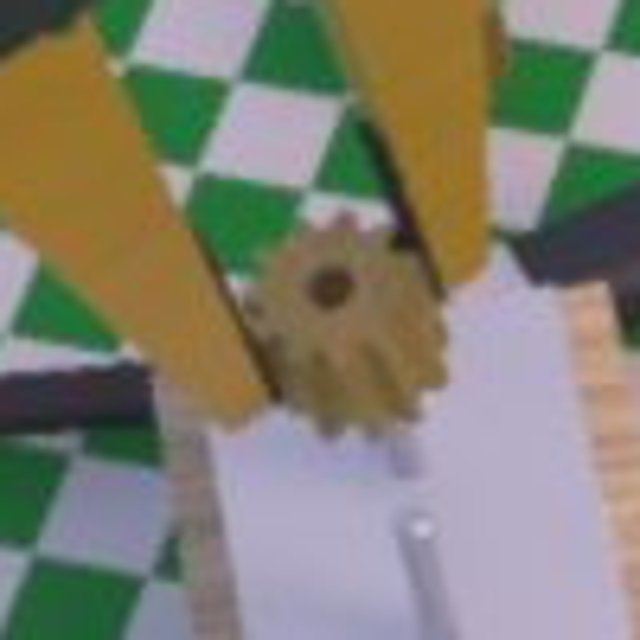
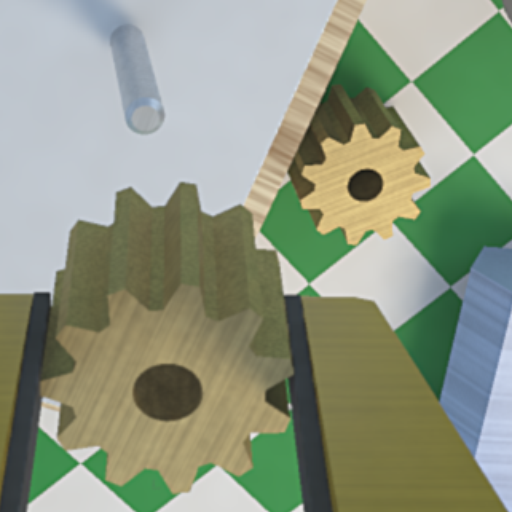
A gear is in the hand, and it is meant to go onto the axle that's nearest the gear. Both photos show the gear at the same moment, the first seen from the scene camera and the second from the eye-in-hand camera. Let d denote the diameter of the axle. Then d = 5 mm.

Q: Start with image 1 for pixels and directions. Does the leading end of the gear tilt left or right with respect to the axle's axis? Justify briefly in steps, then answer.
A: Leading end at [365, 366]
10 mm back along its center line: [347, 326]
If it were straight, that would be at [352, 319]
The difference has a component of 6.7 px left
At about 8.09 px/mm, that's 6.7 / 8.09 = 0.8 mm
Its rear end leans asin(0.8 / 10) = 5° that way, so its leading end points right
=> right
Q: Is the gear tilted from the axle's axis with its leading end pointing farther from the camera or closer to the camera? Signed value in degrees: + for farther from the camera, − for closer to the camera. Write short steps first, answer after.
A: If it were straight, the gear would be seen about 38° from end-on
It's seen about 33° from end-on
Its rear end leans 38 - 33 = 5° closer to the camera, so its leading end points farther from the camera
=> 5
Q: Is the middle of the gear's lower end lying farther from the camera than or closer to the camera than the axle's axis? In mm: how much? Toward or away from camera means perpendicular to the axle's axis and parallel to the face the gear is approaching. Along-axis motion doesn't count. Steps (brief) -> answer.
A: Image 1: leading end at [365, 366], axle at [410, 520]
Image 2: leading end at [168, 281], axle at [145, 118]
Let g be the gap along the axis, d the offset away from image 1's camera, and s the offset to the right in image 1
s ≈ -0.2 mm
In image 1 it looks 20.1 mm out along the axis: 0.58 g + 0.82 d = 20.1
In image 2 it looks 16.4 mm out along the axis: 0.38 g - 0.8 d + 0.47 s = 16.4
Solving: g = 38.2 mm, d = -2.5 mm
=> closer, 2.5 mm
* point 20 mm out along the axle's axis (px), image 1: [386, 435]
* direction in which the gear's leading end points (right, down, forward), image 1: [0.09, 0.39, 0.92]
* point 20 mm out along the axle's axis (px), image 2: [160, 184]
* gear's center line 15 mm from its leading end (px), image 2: [167, 365]
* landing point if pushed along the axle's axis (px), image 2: [137, 136]
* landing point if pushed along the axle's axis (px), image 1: [413, 536]
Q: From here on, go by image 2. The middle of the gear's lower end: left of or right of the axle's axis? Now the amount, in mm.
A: left, 1.5 mm
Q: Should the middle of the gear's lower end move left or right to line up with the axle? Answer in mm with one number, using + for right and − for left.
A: 1.5
